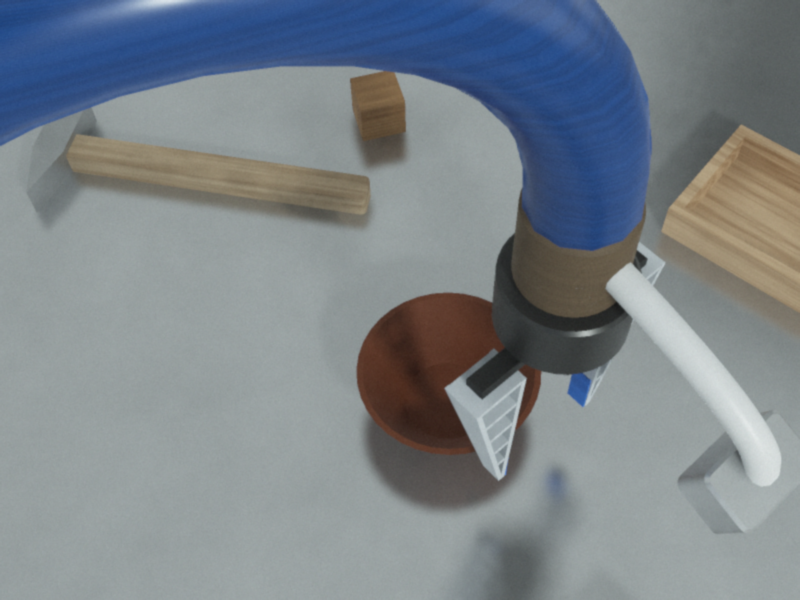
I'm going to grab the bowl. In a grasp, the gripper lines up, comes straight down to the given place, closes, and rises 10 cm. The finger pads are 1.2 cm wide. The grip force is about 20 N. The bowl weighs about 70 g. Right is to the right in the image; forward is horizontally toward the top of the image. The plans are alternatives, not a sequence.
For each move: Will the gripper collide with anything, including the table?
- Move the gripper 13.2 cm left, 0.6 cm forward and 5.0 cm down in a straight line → Yes.
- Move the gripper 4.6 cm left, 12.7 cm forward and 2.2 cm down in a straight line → Yes.
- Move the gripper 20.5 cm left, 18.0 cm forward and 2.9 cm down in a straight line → Yes.
